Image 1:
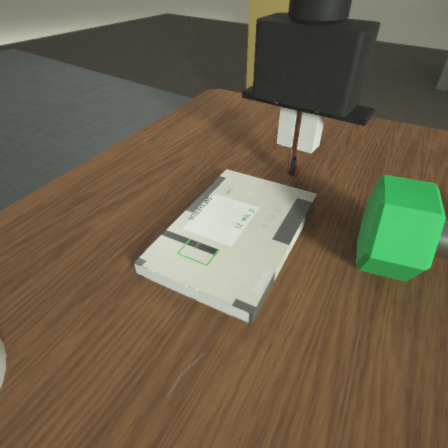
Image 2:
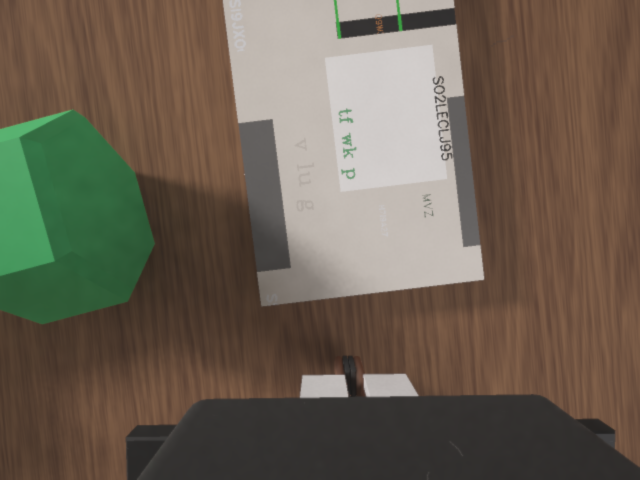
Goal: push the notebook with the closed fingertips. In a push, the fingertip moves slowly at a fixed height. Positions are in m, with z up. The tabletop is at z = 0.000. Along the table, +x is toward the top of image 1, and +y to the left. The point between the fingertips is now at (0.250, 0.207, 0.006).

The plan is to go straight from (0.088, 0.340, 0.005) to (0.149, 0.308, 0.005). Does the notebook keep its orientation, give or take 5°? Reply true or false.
false
